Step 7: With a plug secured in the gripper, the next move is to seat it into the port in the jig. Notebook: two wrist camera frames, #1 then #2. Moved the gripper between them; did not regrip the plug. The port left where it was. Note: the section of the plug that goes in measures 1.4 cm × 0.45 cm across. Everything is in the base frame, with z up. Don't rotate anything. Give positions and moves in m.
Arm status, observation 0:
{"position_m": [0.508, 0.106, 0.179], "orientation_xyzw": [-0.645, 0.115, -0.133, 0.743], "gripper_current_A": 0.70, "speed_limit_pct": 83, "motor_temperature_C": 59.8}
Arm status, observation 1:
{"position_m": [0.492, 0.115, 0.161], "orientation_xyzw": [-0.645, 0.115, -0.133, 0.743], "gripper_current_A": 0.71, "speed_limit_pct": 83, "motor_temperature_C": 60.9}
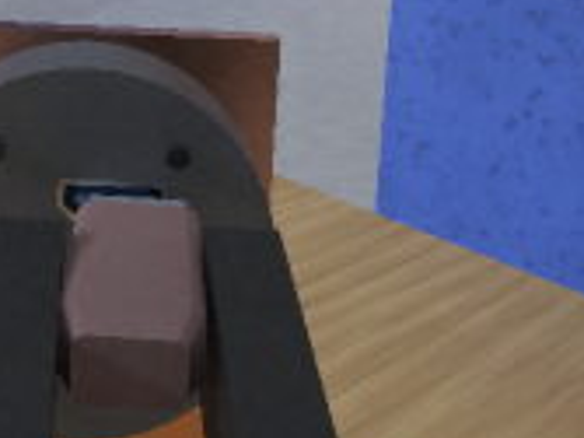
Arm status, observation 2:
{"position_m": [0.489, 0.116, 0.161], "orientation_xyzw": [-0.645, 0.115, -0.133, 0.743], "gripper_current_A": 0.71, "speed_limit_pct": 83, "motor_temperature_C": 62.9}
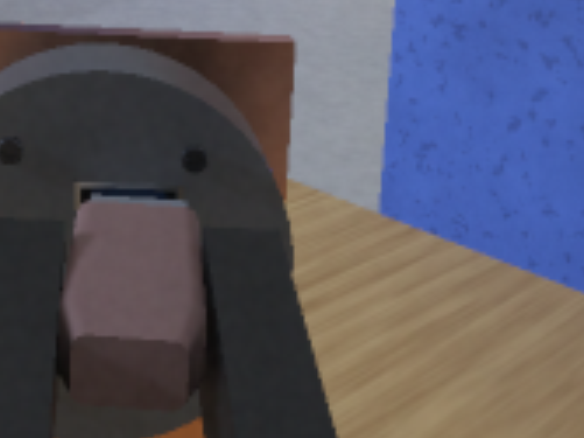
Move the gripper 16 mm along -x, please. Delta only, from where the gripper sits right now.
[-0.016, 0.000, 0.000]
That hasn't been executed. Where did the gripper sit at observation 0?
[0.508, 0.106, 0.179]
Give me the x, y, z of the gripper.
[0.489, 0.116, 0.161]
